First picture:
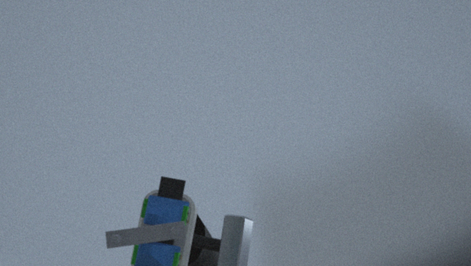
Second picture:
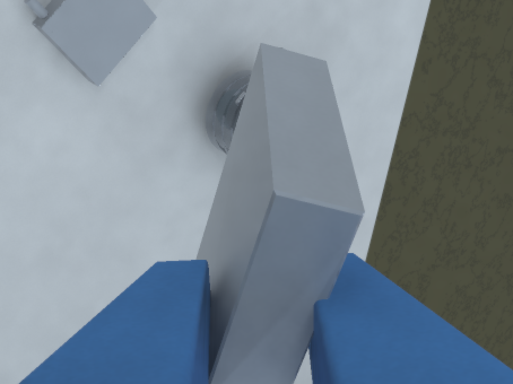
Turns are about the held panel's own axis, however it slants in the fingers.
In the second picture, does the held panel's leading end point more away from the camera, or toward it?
Away

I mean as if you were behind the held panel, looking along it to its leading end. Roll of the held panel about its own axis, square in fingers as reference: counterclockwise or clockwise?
Clockwise
